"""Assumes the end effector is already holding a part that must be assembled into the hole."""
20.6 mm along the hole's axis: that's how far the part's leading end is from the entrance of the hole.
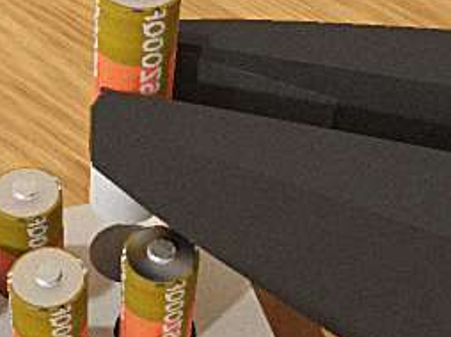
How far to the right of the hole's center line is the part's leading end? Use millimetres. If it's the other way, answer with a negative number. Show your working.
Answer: Tip at (125, 199), hole at (127, 252)
Gap along the axis ≈ 20.6 mm
Pushed straight in, it lands at (123, 264)
Its miss has a component of 3.6 px to the left
Scale that way ≈ 4.66 px/mm
Offset = 3.6 / 4.66 = 0.8 mm
So: -0.8

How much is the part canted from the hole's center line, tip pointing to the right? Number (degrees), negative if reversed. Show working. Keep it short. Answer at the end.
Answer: Tip at (125, 199)
30 mm back along its center line: (133, 81)
If it were straight, that would be at (129, 86)
The difference has a component of 3.3 px to the right
At about 5.6 px/mm, that's 3.3 / 5.6 = 0.6 mm
Its top leans asin(0.6 / 30) = 1° that way, so its tip points to the left
So: -1

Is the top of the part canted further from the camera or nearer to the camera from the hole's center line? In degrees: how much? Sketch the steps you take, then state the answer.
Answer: If it were straight, the part would be seen about 42° from end-on
It's seen about 45° from end-on
Its top leans 45 - 42 = 3° further from the camera, so its tip points nearer to the camera
So: Further, 3°

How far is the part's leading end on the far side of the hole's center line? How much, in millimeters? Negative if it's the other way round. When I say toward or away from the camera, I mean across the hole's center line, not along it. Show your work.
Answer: Tip at (125, 199), hole at (127, 252)
Gap along the axis ≈ 20.6 mm
Pushed straight in, it lands at (123, 264)
Its miss has a component of 12.6 px nearer to the camera
Scale that way ≈ 3.68 px/mm
Offset = 12.6 / 3.68 = 3.4 mm
So: -3.4
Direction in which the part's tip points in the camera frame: [-0.06, 0.77, 0.64]
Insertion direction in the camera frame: [-0.04, 0.73, 0.68]
